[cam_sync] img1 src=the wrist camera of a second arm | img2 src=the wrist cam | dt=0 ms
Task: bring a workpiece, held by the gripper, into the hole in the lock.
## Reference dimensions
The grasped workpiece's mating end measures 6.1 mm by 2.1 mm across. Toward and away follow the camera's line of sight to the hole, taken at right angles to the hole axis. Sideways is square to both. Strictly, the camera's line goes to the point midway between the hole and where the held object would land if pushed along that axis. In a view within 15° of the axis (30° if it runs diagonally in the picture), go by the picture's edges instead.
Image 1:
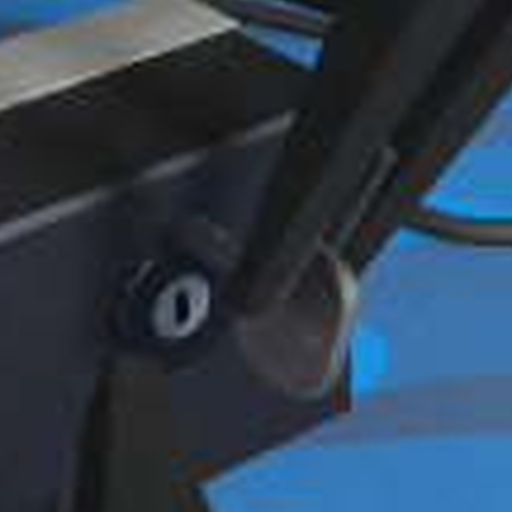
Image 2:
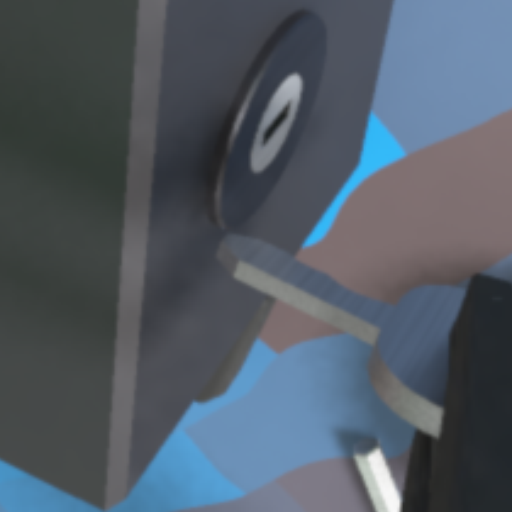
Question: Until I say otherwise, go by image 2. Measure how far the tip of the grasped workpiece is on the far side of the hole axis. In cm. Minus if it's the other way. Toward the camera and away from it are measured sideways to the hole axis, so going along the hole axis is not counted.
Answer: -1.2
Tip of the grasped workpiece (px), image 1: [184, 224]
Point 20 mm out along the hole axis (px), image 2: [435, 191]
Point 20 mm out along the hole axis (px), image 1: [253, 359]
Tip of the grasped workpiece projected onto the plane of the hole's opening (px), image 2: [193, 231]
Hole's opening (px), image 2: [276, 123]
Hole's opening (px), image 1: [182, 307]
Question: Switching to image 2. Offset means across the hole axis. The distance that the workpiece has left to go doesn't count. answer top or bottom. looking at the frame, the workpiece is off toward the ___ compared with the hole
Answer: bottom
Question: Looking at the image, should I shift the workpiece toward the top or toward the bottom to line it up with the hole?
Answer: Shift it toward the top of the image.
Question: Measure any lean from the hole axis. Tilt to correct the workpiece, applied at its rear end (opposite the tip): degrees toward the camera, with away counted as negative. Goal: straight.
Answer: 3°
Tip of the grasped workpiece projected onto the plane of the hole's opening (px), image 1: [172, 217]
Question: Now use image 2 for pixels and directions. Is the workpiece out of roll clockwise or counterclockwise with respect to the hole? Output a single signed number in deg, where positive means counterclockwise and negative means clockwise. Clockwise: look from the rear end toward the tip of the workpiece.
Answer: -20
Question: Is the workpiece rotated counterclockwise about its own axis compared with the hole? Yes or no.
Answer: No
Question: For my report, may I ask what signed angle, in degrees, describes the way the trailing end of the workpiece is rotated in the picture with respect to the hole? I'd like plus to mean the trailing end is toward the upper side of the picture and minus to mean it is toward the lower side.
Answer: -2°
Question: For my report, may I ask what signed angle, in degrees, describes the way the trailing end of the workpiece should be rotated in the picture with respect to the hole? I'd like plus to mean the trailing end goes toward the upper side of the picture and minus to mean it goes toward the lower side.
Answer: +2°
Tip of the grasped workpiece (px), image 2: [222, 244]
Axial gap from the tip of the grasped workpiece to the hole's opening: 0.3 cm
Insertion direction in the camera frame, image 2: [-0.91, -0.37, 0.18]
